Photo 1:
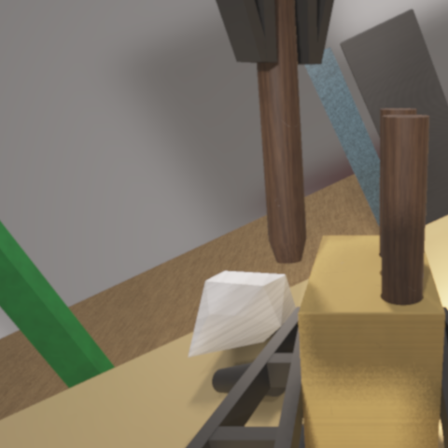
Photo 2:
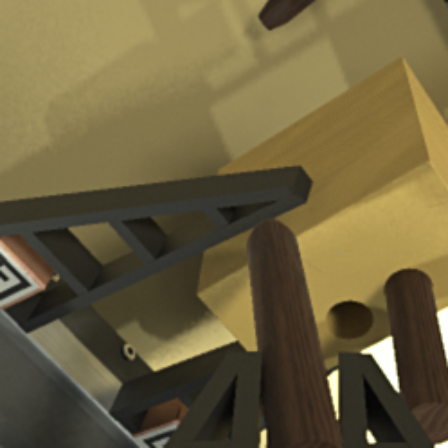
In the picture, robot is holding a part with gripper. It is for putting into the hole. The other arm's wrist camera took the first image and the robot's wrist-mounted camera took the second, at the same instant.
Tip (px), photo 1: [289, 261]
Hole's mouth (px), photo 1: [398, 273]
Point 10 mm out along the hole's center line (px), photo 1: [399, 237]
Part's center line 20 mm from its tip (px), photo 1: [284, 184]
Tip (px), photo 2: [270, 233]
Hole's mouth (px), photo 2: [349, 320]
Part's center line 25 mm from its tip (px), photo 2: [279, 293]
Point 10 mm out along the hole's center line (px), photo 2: [351, 348]
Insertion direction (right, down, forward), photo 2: [0.01, -0.51, 0.86]
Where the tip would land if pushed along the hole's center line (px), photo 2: [270, 224]
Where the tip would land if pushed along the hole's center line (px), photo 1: [289, 273]
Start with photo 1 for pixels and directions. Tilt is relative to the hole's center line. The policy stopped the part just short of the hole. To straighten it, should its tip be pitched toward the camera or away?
Its tip should be pitched away from the camera.
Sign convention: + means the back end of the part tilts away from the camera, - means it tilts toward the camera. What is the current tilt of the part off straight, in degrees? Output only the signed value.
+8
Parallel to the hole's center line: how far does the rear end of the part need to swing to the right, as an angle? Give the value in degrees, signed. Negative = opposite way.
1
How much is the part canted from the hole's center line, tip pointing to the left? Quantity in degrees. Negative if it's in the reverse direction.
-1
